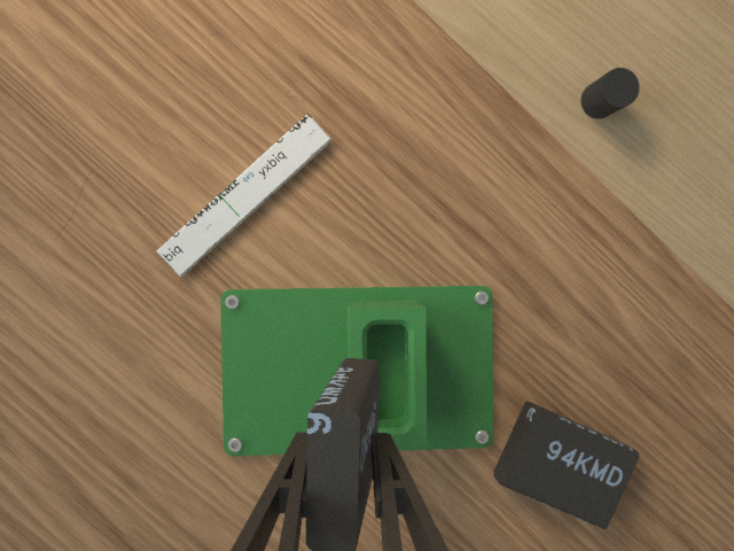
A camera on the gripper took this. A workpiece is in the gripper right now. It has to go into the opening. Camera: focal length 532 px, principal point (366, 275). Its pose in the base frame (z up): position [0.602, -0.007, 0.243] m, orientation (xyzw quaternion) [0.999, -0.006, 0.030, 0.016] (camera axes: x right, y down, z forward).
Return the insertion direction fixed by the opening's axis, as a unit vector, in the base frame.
[0.00, 0.00, -1.00]
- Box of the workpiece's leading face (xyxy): [339, 357, 380, 465]
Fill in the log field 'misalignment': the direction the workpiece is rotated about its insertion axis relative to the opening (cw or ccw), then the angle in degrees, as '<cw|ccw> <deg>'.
cw 2
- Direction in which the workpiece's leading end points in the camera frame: [0.12, -0.09, 0.99]
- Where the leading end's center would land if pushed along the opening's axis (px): (357, 397)
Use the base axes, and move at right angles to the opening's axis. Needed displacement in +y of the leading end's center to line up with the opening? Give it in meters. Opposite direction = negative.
0.0075
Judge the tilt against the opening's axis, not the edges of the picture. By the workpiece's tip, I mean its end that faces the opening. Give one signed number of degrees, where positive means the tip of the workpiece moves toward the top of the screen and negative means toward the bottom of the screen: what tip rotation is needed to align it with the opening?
-3
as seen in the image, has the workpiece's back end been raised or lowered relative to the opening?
it's been lowered.
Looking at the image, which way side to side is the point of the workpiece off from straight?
Right
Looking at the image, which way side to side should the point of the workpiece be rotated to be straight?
Left
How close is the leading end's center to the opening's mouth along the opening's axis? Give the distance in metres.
Hard to tell when looking along the axis: about 0.0150 to 0.0380 m. A side view would settle it.
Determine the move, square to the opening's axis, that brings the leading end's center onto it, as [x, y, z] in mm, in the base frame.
[12.5, 7.5, 0.0]
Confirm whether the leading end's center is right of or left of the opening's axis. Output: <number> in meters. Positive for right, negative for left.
-0.0124
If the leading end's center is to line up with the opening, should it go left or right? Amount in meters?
Right, 0.0124 m
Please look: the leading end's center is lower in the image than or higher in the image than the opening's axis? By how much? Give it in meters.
Lower, 0.0076 m
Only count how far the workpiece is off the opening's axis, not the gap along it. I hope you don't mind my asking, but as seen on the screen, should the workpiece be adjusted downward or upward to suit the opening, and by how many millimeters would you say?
Upward, 7.6 mm
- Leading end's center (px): (359, 411)
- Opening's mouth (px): (388, 377)
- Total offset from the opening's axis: 0.0146 m
